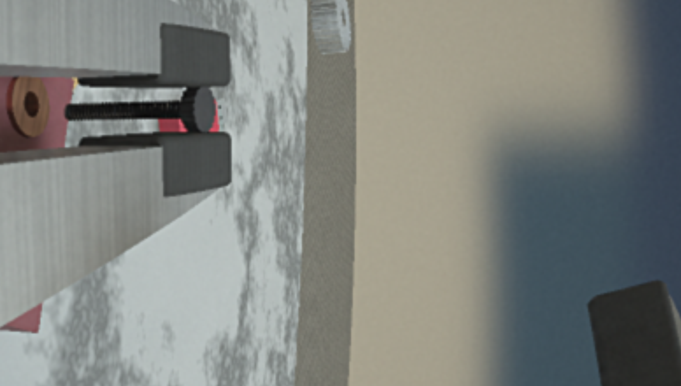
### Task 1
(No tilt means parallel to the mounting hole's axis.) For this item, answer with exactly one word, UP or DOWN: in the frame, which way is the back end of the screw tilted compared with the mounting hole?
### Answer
DOWN
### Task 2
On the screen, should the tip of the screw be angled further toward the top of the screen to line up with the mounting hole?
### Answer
No
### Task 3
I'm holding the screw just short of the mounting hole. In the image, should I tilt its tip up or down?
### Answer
Down
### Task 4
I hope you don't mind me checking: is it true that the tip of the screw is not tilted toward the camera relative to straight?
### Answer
Yes
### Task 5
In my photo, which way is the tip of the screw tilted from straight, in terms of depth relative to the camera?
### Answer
Away from the camera
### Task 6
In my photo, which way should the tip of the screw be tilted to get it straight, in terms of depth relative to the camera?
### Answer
Toward the camera
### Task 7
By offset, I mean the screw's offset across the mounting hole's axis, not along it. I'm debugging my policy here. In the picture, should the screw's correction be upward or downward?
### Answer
Upward
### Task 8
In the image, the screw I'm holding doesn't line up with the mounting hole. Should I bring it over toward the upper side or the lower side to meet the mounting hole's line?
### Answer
upper
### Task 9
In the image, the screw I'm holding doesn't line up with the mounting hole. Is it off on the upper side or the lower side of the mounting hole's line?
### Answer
lower
